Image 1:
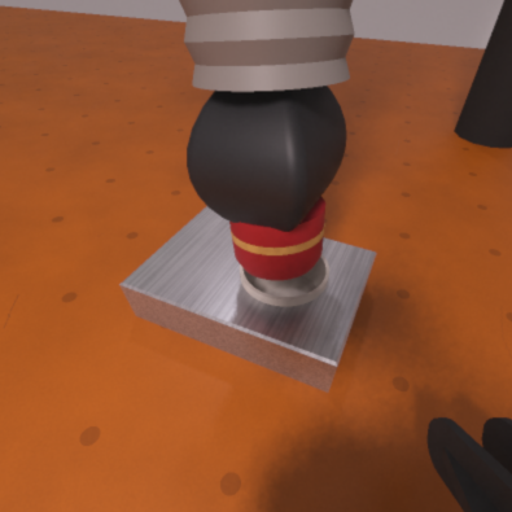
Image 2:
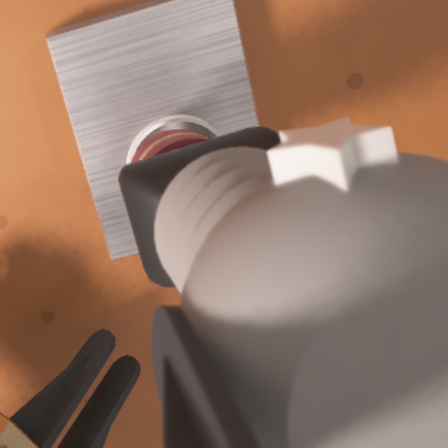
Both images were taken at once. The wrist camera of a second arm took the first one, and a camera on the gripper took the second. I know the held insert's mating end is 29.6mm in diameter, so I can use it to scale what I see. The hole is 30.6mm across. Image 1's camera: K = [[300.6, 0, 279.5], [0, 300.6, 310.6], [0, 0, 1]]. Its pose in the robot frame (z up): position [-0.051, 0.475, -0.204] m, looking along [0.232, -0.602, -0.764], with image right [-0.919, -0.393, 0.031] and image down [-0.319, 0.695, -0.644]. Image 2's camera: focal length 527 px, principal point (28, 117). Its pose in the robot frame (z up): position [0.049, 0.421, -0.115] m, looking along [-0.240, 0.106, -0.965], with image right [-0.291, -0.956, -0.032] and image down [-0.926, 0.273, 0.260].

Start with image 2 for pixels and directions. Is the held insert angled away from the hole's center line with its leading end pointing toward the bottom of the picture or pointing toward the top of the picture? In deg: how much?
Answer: down, 7°

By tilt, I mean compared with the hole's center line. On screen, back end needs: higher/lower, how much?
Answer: Lower, 7°

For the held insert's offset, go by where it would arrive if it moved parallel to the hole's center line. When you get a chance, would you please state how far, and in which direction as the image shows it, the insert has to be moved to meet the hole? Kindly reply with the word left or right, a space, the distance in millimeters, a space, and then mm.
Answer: right 3.7 mm
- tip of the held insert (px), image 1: (278, 257)
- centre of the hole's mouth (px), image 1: (284, 266)
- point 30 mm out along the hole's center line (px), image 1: (289, 189)
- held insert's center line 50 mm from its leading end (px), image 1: (270, 74)
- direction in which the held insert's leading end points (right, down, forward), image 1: [0.03, 0.73, 0.68]
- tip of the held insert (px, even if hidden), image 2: (172, 174)
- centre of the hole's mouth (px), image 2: (179, 166)
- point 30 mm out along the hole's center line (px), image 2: (206, 205)
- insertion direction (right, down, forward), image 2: [0.03, -0.26, 0.97]
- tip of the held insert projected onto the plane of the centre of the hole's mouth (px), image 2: (167, 166)
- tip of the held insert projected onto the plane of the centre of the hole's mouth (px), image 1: (278, 271)

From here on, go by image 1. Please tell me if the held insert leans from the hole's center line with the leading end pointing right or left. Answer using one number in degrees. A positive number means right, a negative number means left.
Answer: 4
